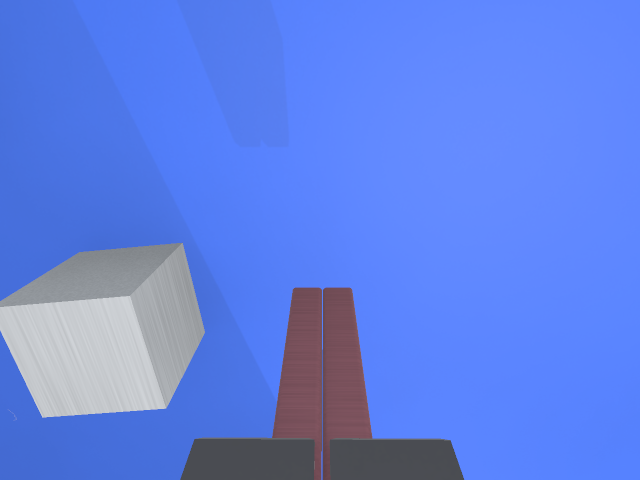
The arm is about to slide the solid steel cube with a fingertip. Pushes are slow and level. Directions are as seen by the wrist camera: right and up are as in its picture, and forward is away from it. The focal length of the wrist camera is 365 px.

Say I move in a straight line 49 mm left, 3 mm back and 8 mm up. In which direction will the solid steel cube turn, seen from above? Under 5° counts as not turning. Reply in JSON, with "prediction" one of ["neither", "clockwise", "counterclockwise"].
{"prediction": "counterclockwise"}

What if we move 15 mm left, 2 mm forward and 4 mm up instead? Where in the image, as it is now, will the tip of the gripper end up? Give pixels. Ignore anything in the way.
(267, 305)
